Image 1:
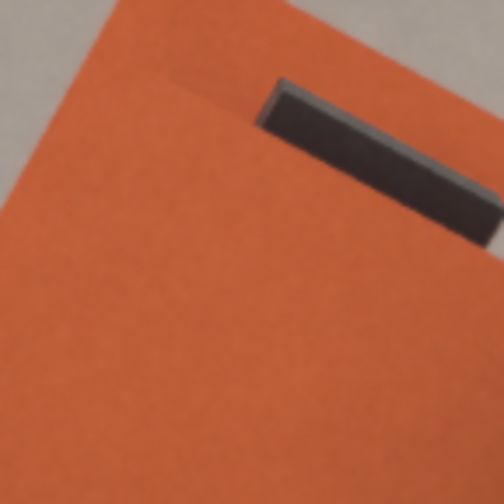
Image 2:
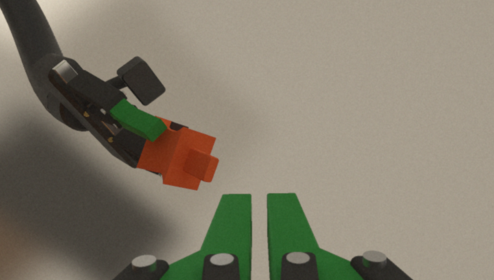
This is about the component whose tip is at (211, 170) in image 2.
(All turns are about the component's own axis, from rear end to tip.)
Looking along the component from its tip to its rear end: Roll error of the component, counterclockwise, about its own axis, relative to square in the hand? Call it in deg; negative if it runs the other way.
30
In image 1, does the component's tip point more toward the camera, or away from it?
Away
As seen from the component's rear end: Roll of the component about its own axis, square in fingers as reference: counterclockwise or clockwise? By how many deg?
30° clockwise
